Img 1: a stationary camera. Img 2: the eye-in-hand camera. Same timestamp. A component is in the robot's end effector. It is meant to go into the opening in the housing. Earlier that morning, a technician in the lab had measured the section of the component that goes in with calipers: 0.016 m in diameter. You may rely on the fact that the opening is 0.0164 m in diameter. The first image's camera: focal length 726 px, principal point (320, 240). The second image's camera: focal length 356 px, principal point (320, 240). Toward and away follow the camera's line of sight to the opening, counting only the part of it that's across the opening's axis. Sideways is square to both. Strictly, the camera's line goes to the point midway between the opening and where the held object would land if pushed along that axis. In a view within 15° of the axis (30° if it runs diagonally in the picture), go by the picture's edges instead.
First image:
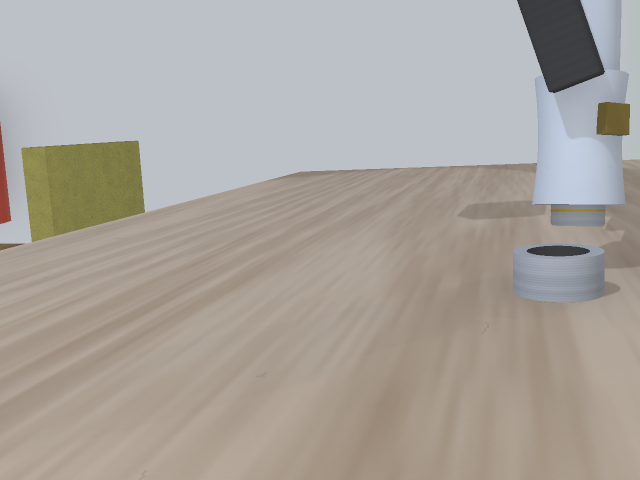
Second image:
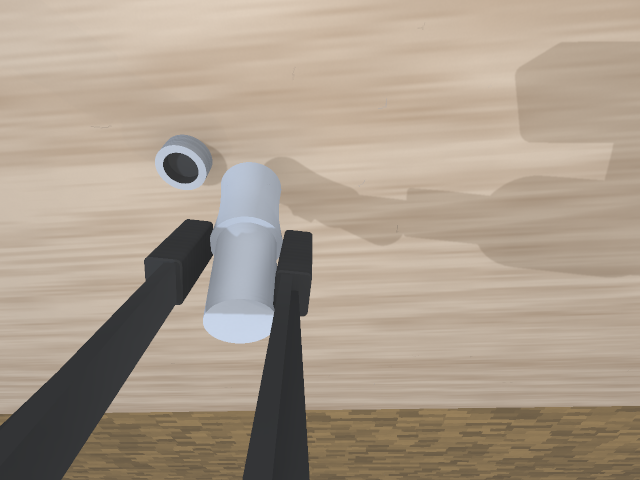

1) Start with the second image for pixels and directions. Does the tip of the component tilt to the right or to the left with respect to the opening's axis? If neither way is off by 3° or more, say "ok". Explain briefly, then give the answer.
Tip at (252, 181)
50 mm back along its center line: (246, 253)
If it were straight, that would be at (229, 251)
The difference has a component of 15.8 px to the right
At about 2.74 px/mm, that's 15.8 / 2.74 = 5.8 mm
Its tail end leans asin(5.8 / 50) = 7° that way, so its tip points to the left
Answer: left

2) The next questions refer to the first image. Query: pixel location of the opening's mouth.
(557, 250)

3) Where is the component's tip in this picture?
(577, 225)

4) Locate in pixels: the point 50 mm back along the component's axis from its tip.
(581, 63)

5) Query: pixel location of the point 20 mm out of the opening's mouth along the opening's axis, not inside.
(557, 177)

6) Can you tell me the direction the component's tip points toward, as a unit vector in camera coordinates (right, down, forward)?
[-0.01, 1.00, 0.04]

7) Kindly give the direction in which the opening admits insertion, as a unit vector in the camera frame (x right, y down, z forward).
[0.05, 0.99, 0.15]

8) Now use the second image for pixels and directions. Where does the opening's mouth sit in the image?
(180, 168)

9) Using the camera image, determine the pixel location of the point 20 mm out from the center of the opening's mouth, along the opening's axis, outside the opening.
(165, 191)

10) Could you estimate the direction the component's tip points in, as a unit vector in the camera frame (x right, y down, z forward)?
[-0.10, -0.65, 0.75]

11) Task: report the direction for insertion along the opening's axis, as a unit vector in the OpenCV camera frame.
[0.02, -0.64, 0.77]

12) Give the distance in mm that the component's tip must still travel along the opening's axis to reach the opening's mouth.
2.0 mm

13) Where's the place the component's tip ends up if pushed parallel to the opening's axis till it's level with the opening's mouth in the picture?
(252, 179)

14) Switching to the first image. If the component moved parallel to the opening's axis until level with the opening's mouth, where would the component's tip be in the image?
(577, 232)
